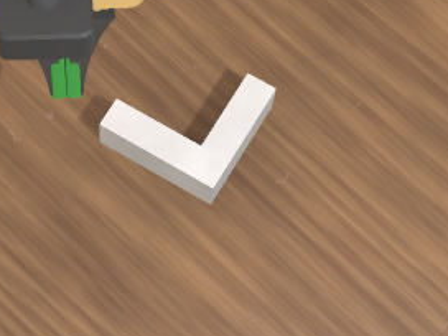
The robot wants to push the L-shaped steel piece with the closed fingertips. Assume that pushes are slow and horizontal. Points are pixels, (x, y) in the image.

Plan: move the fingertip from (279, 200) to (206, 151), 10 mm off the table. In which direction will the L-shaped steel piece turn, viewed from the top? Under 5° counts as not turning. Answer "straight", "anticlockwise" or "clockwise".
straight
